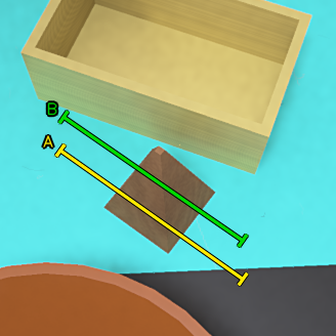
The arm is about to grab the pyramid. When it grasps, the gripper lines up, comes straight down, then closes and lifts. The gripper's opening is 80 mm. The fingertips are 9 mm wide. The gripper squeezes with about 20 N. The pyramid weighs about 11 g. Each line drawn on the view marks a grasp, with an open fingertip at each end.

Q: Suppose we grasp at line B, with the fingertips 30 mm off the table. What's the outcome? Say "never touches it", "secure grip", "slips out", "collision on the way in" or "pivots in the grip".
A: secure grip
